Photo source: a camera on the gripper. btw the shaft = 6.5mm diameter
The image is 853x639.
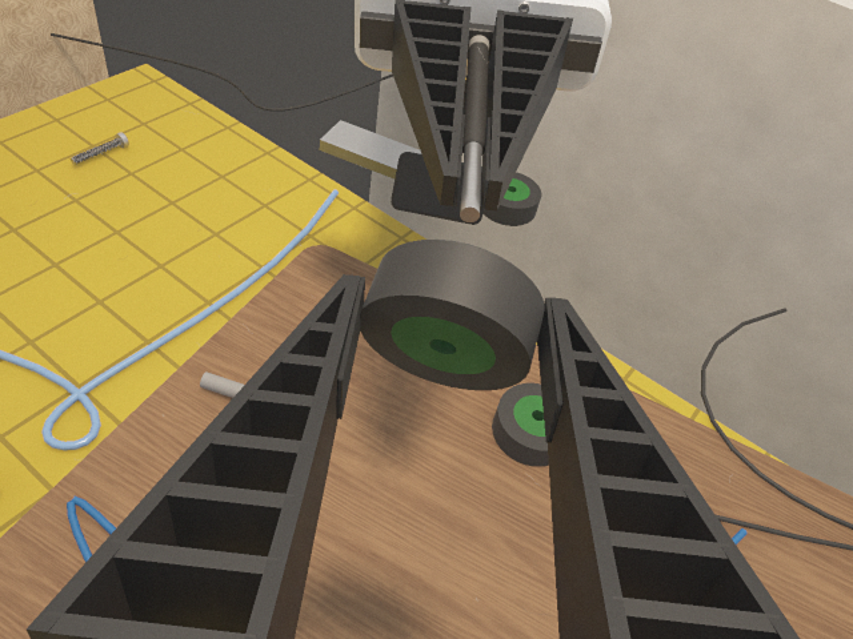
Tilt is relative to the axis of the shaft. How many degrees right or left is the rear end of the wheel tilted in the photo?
12.2° left.

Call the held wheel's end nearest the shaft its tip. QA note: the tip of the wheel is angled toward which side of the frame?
Right

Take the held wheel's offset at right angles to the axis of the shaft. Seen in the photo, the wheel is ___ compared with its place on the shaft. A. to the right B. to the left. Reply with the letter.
B

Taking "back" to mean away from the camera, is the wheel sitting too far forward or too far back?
too far forward

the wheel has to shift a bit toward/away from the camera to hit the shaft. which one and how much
away, 17 mm

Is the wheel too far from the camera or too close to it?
Too close to the camera, by 17 mm.

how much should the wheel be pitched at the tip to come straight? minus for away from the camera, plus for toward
-11.7°

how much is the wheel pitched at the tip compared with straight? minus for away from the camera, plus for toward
+11.7°

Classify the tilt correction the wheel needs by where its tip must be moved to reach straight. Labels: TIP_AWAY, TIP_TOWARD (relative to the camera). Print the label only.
TIP_AWAY
